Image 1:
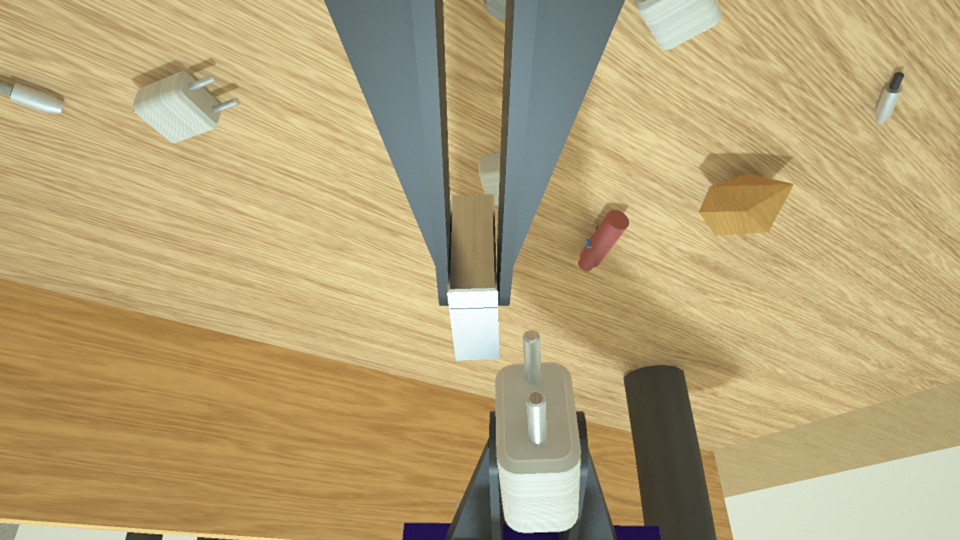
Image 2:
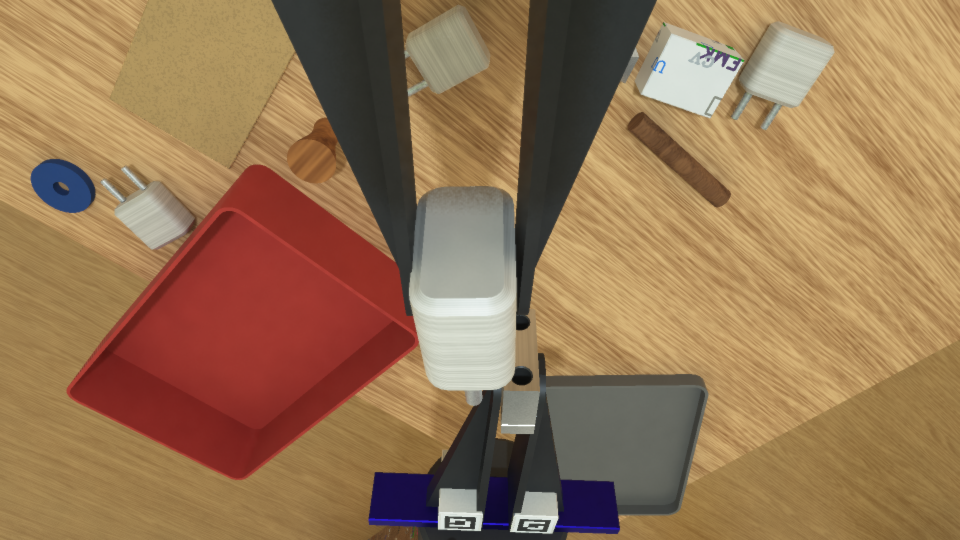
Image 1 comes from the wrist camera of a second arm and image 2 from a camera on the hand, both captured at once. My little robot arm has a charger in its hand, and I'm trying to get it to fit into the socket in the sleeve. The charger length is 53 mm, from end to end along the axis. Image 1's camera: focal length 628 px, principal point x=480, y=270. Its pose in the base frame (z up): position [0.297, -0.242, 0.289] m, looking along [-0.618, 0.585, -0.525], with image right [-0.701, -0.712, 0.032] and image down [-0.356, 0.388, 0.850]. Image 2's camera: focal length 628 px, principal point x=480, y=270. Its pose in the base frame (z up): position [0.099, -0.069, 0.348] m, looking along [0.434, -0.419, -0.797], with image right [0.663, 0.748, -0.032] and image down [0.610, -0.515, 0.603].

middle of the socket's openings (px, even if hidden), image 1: x=477, y=309
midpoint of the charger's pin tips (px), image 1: x=533, y=365
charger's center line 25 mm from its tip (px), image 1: x=536, y=424
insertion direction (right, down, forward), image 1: [-0.04, -0.67, -0.75]
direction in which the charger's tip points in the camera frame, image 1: [-0.09, -0.73, -0.67]
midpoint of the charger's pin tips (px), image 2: x=474, y=366
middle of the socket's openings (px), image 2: x=520, y=347
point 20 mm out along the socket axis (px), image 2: x=524, y=303
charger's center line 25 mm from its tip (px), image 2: x=470, y=315
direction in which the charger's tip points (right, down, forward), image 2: [0.04, 0.60, 0.80]
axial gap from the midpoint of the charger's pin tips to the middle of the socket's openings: 7.3 mm
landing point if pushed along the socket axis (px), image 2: x=474, y=381
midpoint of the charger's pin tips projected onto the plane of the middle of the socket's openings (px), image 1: x=534, y=347

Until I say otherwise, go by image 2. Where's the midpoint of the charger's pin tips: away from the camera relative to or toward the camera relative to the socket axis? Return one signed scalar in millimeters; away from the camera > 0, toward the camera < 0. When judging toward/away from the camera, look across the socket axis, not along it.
-12.2

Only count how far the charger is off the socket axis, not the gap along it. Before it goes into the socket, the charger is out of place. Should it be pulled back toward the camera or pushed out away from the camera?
Pushed out

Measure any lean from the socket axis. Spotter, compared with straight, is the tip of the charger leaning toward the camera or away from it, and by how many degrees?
Away from the camera, 6°

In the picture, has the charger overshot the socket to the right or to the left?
It has overshot to the left.

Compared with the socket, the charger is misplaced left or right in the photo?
Left

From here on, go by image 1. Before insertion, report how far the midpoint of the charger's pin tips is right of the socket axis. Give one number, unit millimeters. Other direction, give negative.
13.2

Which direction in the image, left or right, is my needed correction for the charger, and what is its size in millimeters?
Left, 13.2 mm
